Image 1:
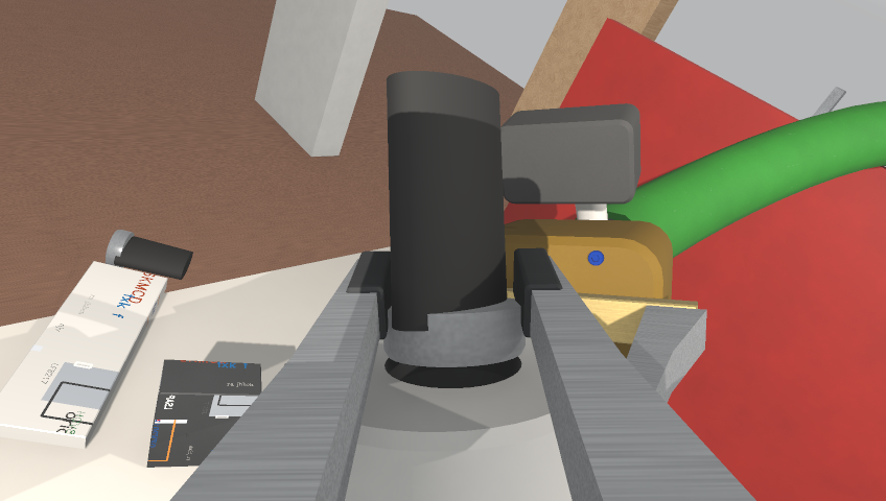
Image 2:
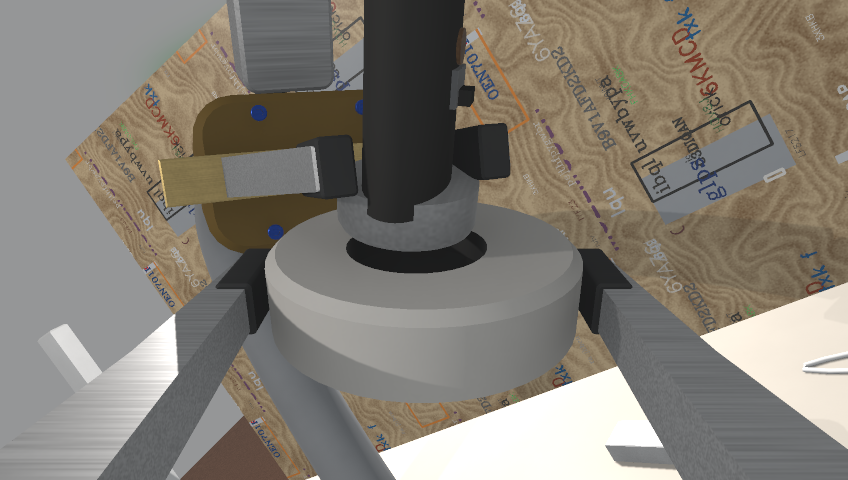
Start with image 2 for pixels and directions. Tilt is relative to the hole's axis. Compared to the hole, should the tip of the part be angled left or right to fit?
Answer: Right.
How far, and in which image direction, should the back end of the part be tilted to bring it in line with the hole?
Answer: 3° to the left
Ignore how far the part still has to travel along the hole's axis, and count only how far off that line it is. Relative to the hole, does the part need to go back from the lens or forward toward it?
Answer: Forward toward the lens, 3.8 mm.
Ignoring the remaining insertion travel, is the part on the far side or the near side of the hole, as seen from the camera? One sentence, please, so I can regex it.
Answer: It is on the far side.
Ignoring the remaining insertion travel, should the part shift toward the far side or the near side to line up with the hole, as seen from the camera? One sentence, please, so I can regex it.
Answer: It should shift toward the near side.
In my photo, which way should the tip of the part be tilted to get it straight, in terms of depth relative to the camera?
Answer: Toward the camera
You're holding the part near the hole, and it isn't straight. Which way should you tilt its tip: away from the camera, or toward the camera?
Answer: toward
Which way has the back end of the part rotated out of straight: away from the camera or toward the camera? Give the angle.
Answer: Toward the camera, 6°
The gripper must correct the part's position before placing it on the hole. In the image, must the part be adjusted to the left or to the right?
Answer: To the right
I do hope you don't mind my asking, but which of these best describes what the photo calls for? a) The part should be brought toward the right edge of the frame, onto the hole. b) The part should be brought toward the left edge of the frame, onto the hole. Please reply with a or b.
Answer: a
